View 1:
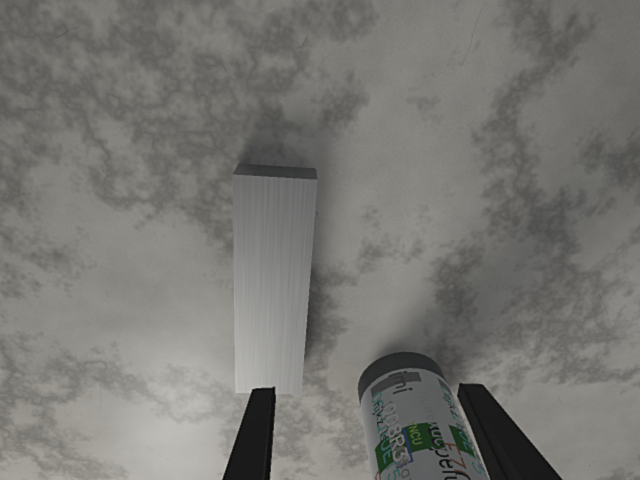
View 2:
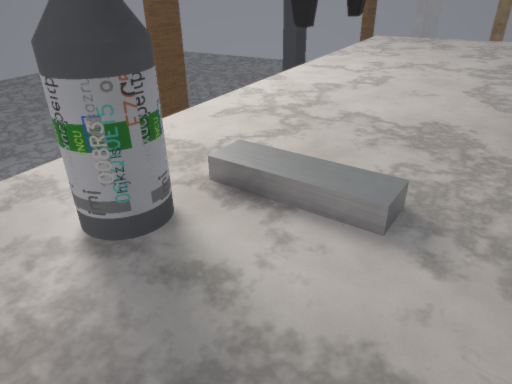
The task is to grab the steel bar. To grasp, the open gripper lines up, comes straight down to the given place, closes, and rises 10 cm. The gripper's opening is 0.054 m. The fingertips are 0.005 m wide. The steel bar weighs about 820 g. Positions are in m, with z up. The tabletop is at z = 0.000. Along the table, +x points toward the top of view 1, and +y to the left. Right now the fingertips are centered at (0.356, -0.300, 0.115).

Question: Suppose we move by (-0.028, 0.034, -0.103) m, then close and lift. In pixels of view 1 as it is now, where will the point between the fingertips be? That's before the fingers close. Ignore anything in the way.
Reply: (276, 289)

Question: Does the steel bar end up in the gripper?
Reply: Yes.

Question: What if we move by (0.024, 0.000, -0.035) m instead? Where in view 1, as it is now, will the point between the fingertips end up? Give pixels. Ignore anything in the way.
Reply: (356, 262)

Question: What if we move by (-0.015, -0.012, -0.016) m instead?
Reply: (393, 385)

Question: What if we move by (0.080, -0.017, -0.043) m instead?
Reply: (413, 89)

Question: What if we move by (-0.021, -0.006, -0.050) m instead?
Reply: (361, 339)
